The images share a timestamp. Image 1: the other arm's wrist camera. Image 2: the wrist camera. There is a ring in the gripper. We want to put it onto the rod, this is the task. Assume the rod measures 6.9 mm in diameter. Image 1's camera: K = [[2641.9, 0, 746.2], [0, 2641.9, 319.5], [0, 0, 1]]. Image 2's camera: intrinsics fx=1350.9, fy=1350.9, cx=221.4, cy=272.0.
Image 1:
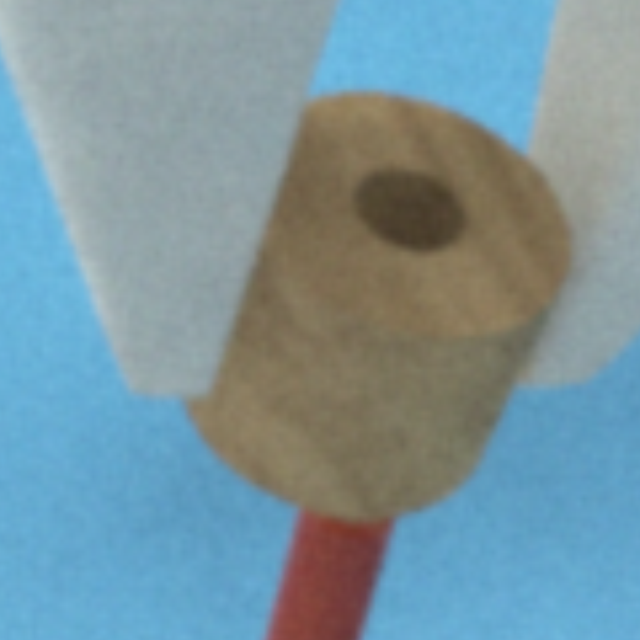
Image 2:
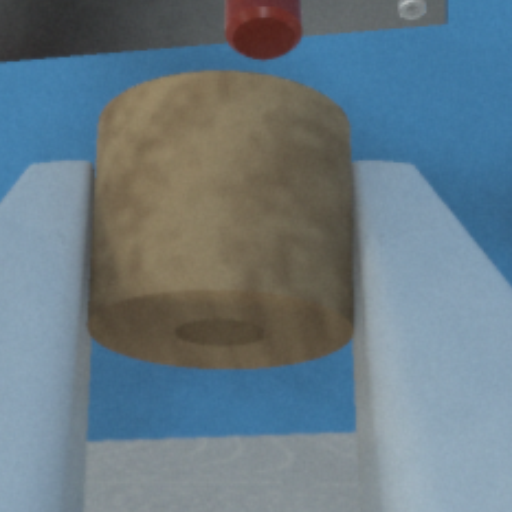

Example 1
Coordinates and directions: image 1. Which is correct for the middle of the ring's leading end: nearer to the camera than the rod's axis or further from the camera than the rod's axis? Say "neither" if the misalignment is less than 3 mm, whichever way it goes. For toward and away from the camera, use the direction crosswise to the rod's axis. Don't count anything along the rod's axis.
neither

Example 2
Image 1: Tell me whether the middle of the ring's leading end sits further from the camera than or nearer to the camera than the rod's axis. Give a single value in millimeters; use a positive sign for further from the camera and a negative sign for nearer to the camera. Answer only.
-2

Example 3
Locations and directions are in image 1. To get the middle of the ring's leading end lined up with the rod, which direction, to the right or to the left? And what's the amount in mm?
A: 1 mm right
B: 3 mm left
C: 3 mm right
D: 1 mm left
C

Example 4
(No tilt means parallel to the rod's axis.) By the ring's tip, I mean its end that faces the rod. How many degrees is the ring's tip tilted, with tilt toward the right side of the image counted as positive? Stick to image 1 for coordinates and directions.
-5°

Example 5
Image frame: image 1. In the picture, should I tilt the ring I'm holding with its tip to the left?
No

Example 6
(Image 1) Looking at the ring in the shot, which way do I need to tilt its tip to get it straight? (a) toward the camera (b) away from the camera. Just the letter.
a

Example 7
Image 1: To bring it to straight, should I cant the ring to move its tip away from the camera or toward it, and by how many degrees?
Tip toward the camera, 12°
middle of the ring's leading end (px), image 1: [335, 396]
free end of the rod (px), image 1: [351, 499]
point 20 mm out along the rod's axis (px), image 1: [415, 267]
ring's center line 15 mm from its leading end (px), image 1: [395, 246]
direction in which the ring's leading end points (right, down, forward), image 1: [-0.36, 0.66, 0.66]
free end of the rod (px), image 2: [263, 39]
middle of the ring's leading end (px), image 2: [224, 128]
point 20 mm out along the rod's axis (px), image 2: [268, 222]
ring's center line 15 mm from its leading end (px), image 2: [221, 293]
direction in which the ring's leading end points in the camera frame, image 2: [0.02, -0.94, 0.34]
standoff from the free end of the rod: 10 mm
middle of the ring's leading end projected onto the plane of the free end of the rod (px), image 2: [224, 43]
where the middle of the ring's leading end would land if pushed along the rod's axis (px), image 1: [306, 507]

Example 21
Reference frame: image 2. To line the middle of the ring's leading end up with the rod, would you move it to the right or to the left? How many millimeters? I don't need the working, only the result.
right, 4 mm

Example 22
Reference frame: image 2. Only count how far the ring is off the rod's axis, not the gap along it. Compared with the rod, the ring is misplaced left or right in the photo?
Left
